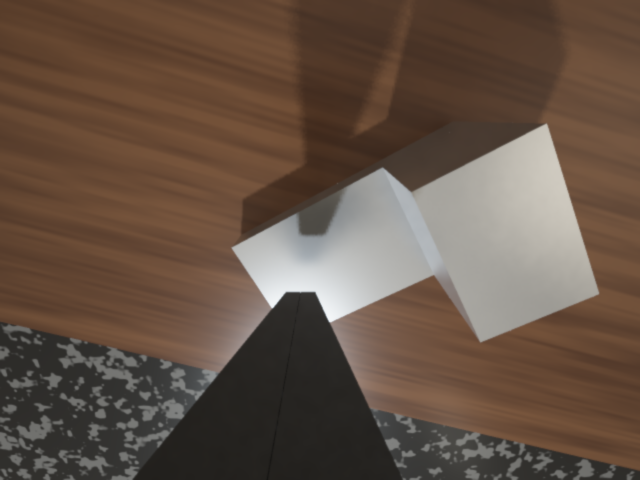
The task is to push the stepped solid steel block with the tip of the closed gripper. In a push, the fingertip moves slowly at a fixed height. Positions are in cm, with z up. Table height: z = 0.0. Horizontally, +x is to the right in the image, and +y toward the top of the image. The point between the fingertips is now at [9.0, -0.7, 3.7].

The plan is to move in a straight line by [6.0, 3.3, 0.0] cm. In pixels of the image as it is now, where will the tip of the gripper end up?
[474, 217]

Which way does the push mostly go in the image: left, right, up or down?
right

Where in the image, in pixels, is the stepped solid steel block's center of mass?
[412, 230]

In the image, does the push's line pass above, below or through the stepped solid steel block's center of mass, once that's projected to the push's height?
Through it

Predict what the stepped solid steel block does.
It slides along with almost no turn.
